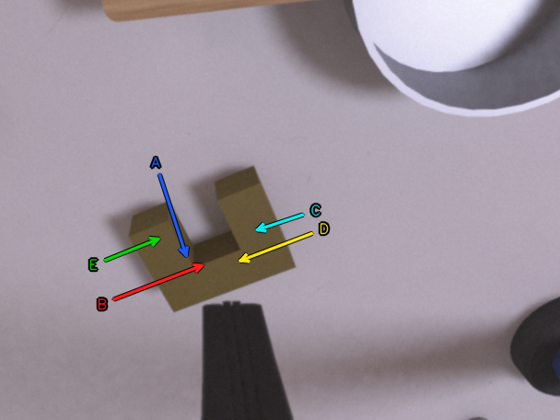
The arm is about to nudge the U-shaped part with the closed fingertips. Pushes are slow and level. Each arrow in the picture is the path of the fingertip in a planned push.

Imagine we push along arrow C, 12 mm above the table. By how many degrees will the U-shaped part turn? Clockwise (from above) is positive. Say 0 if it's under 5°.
0
